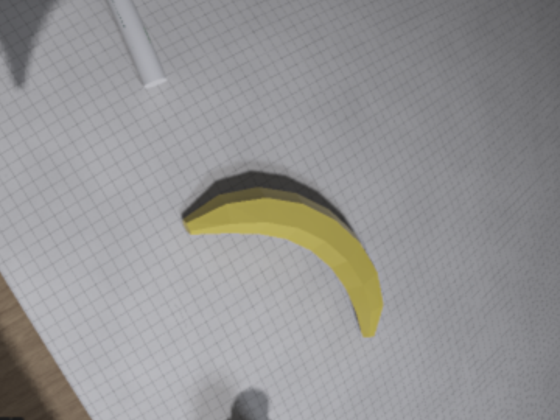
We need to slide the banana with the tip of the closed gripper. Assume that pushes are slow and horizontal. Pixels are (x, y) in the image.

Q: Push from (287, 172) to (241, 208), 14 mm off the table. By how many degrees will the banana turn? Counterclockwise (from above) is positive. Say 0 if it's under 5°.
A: 13

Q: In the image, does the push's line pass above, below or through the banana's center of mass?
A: Above it
